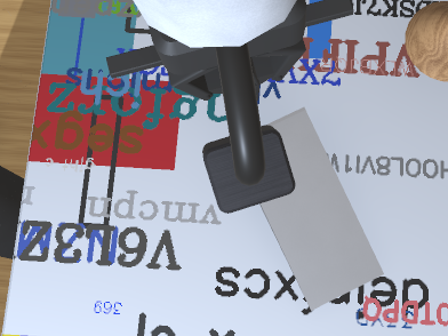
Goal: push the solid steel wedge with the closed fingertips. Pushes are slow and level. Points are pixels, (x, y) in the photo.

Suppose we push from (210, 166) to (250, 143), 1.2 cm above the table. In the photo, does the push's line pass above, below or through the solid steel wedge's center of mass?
Above it

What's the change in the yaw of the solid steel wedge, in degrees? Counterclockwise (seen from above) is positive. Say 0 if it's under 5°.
-17
